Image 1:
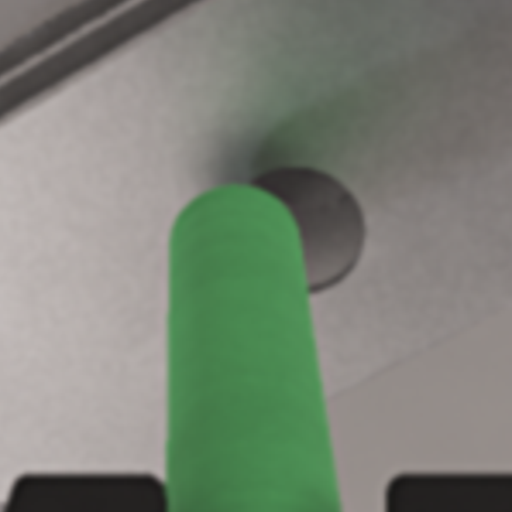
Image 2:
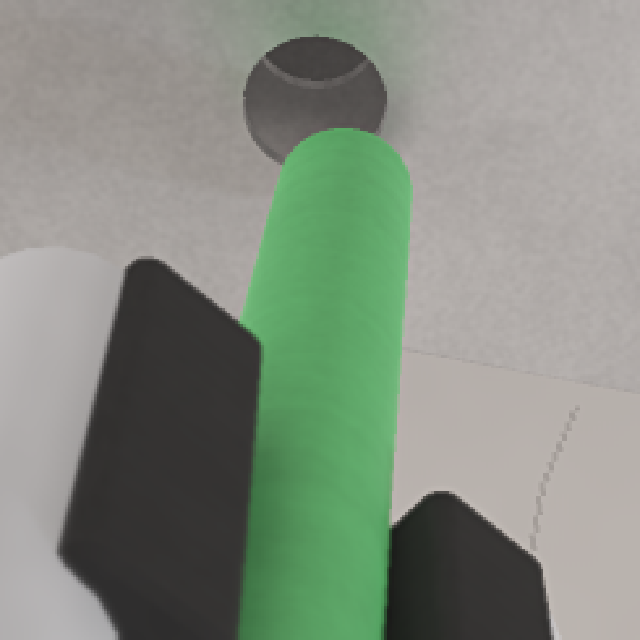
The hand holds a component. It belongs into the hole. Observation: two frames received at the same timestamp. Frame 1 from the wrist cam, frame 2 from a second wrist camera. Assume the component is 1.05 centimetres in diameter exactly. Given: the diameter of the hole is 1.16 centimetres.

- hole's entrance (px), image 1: (296, 232)
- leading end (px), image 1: (234, 246)
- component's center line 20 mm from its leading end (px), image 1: (242, 355)
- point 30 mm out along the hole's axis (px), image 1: (279, 388)
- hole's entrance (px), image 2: (315, 105)
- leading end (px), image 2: (344, 193)
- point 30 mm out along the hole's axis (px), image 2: (312, 268)
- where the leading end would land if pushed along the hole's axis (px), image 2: (343, 156)
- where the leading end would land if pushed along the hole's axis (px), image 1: (240, 213)
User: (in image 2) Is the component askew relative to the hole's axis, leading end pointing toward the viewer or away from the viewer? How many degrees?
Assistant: 4° away
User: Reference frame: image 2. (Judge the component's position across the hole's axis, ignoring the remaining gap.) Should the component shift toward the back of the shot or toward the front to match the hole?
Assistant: Toward the front
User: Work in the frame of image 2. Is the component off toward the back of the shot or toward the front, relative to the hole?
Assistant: Toward the back
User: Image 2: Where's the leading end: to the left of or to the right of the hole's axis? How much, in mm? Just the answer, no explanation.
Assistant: 2.3 mm right
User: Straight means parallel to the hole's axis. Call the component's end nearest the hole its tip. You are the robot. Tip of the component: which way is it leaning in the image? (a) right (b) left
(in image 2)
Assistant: a
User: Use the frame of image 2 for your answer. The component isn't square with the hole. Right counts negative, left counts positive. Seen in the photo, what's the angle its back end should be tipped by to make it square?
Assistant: -4°
